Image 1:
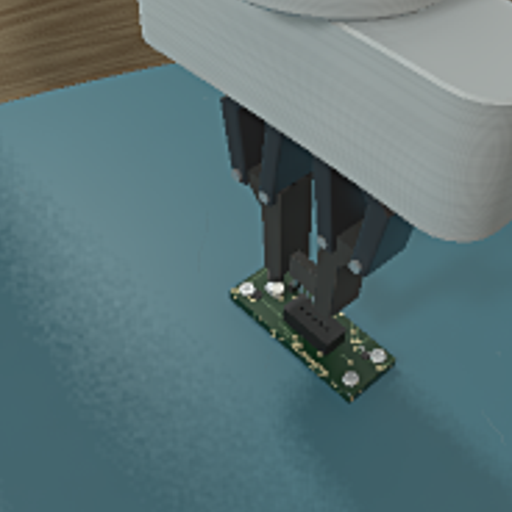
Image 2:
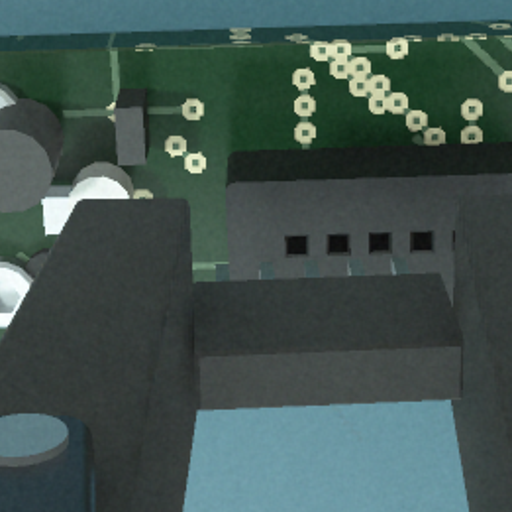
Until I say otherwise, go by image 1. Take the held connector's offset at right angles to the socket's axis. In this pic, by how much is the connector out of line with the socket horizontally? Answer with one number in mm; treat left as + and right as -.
+3.8 mm
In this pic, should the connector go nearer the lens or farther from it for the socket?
Nearer
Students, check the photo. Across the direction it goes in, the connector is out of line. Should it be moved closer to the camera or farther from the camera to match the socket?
Closer
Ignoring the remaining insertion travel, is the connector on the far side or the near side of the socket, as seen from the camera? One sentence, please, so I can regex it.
It is on the far side.
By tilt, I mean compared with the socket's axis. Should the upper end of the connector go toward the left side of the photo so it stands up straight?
Yes
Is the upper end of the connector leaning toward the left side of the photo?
No
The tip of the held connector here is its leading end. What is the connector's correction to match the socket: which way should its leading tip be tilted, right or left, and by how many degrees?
Right, 2 degrees
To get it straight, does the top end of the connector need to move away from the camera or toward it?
Away
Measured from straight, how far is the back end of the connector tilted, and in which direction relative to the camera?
2°, toward the camera
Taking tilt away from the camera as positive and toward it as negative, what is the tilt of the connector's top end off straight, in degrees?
-2°
